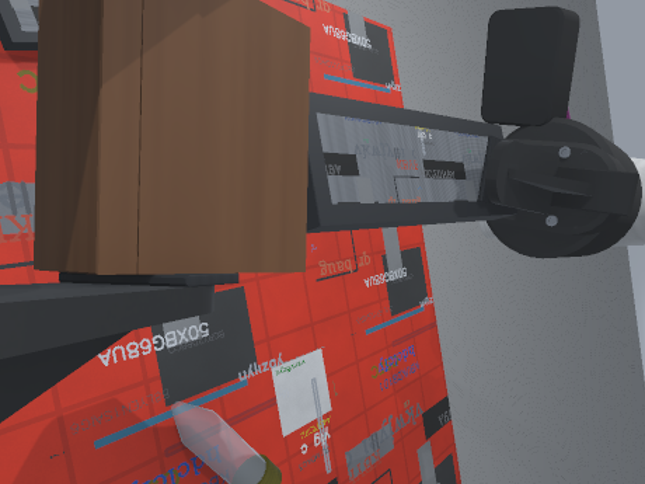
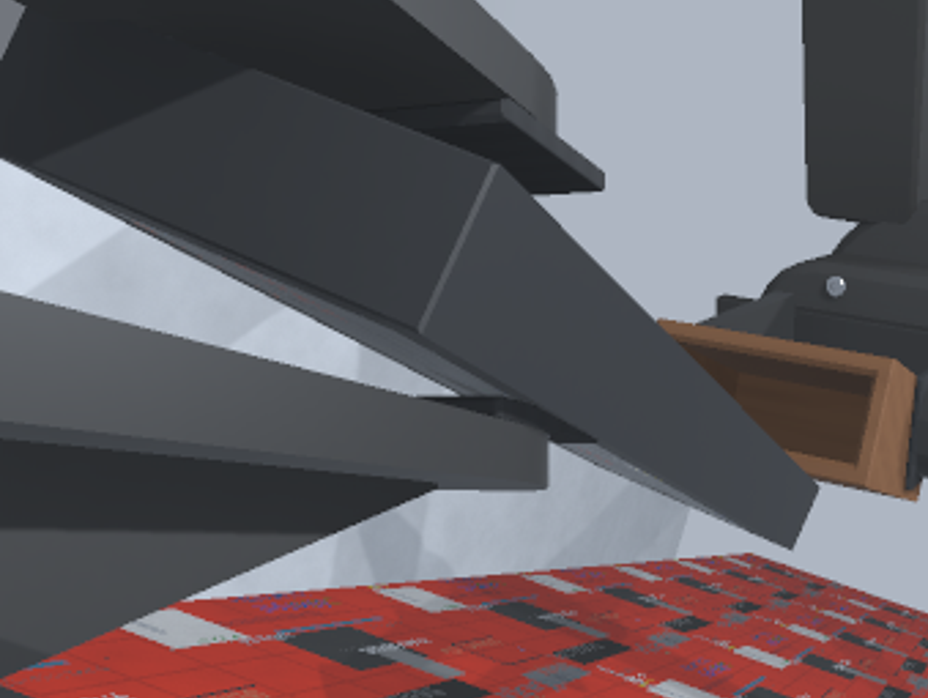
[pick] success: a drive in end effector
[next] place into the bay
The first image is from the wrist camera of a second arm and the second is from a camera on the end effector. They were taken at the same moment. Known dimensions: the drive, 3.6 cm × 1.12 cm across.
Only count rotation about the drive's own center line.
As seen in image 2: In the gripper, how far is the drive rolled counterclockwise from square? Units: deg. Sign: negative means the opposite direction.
-21.0
